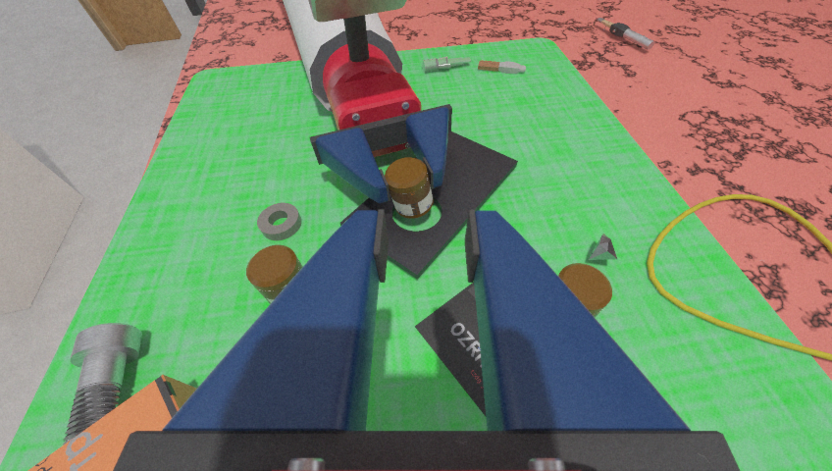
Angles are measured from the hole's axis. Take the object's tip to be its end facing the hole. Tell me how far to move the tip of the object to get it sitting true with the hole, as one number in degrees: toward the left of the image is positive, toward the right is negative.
7°
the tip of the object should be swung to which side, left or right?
left
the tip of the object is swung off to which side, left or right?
right
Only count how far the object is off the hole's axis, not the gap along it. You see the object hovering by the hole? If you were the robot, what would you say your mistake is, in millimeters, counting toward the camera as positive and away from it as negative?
-4.0 mm
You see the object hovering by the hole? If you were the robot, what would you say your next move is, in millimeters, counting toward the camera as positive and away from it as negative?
+4.0 mm
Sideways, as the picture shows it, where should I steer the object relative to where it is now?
Further right
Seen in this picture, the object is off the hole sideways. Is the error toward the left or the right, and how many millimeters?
Toward the left, 1.2 mm
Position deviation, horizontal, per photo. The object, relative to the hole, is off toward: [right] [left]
Left
